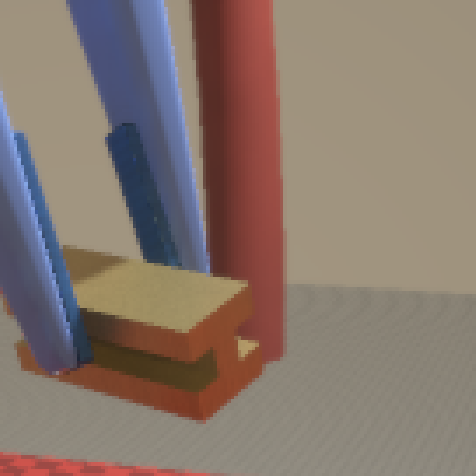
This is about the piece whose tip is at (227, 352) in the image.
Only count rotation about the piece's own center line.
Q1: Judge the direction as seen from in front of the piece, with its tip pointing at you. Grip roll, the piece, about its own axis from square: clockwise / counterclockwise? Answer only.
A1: Counterclockwise
